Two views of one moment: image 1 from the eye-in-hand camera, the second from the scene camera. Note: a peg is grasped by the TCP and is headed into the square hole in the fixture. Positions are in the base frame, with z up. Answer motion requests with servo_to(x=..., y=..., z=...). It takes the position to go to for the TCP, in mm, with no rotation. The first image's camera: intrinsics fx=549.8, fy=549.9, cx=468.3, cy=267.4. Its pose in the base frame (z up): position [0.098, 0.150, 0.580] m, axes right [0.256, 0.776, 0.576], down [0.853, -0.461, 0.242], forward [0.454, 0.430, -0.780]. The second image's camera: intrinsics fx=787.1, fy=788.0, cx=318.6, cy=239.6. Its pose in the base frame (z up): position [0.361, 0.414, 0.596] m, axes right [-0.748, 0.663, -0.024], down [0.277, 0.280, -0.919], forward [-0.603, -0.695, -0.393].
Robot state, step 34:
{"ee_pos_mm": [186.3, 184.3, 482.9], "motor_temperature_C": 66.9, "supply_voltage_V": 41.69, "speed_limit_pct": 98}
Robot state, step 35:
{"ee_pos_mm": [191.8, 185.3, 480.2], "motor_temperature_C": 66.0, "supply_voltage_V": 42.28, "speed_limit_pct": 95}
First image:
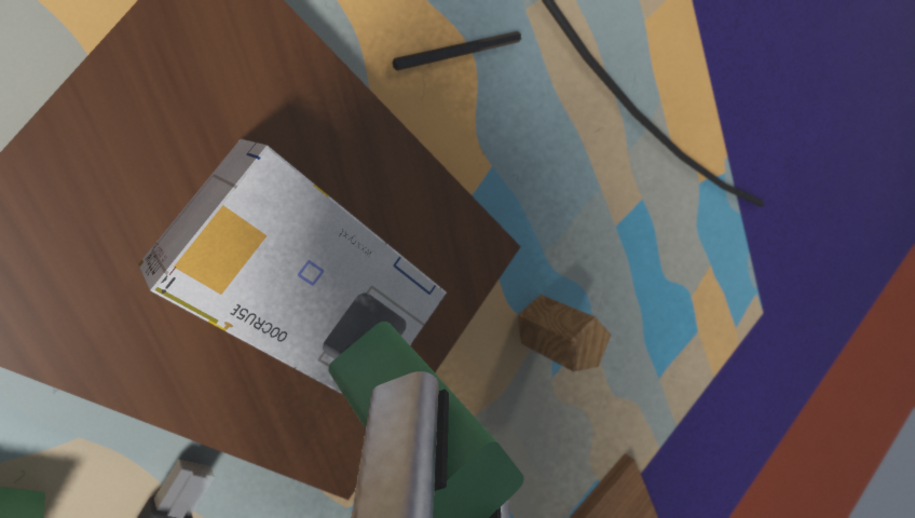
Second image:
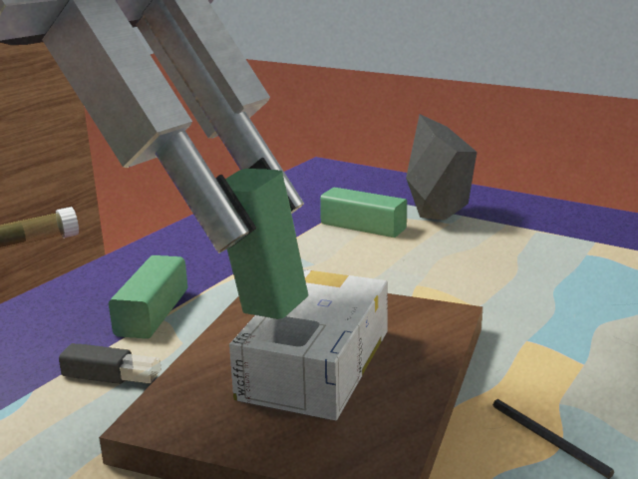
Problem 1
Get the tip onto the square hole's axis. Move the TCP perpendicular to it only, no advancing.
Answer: servo_to(x=189.4, y=189.6, z=480.2)

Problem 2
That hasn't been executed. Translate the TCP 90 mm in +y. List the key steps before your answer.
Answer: Now at [191.8, 185.3, 480.2]
Move by [0.0, 90.0, 0.0]
x: 191.8 + 0.0 = 191.8
y: 185.3 + 90.0 = 275.3
z: 480.2 + 0.0 = 480.2
Answer: servo_to(x=191.8, y=275.3, z=480.2)

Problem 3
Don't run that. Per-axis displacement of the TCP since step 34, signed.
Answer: [5.5, 1.0, -2.7]
